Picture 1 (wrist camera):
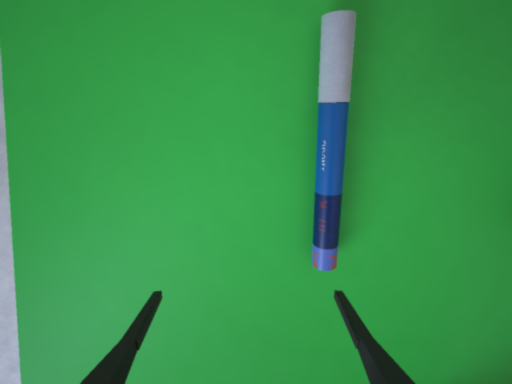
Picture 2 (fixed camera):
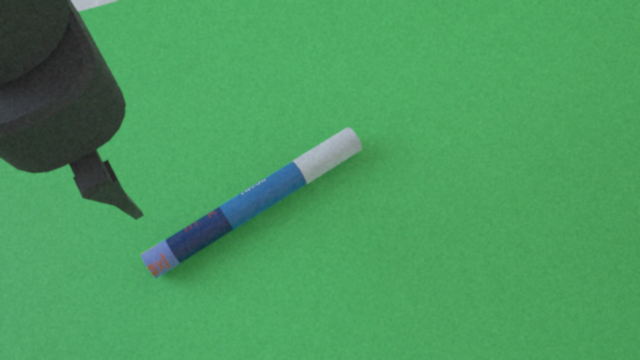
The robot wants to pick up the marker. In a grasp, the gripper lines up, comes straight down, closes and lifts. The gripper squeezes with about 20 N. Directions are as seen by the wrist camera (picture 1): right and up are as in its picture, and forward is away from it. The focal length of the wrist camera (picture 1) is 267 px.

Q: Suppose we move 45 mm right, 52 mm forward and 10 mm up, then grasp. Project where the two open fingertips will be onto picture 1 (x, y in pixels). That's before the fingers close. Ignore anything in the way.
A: (258, 248) and (379, 248)

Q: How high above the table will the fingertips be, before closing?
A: 3 mm

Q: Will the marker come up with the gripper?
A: Yes.

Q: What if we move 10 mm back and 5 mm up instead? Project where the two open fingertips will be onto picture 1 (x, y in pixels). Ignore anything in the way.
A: (153, 291) and (341, 291)

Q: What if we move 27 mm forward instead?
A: (178, 276) and (320, 275)

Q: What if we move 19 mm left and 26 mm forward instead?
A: (144, 276) and (287, 276)

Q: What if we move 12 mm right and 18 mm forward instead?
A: (196, 281) and (346, 280)

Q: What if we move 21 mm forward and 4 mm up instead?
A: (175, 271) and (322, 270)

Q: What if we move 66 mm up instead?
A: (162, 151) and (333, 152)
